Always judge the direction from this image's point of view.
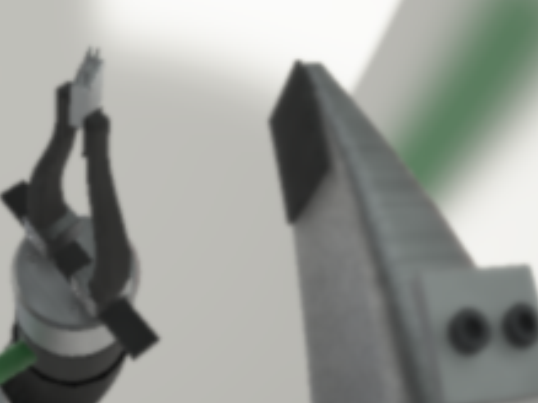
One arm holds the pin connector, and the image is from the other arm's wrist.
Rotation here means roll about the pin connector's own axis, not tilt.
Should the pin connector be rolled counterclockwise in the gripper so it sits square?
No
